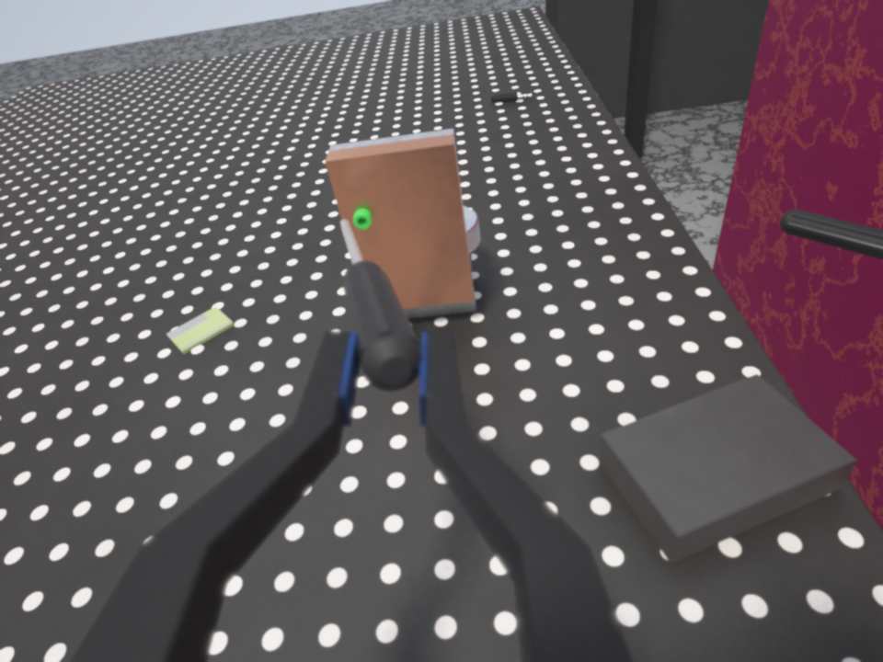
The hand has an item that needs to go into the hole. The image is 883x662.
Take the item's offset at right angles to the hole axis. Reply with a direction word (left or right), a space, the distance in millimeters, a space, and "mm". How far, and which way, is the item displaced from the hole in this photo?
left 7.3 mm

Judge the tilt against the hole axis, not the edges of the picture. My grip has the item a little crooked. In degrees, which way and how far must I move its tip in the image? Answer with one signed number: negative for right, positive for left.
-8°

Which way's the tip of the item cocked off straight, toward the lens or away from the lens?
Away

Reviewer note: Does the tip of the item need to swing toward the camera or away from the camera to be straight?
The tip needs to swing 20° toward the camera.

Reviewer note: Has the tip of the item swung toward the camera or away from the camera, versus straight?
The tip has swung 20° away from the camera.

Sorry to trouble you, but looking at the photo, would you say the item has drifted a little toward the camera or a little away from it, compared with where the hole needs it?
toward

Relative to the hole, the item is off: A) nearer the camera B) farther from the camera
A

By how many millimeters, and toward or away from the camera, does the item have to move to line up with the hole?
4.7 mm away from the camera.
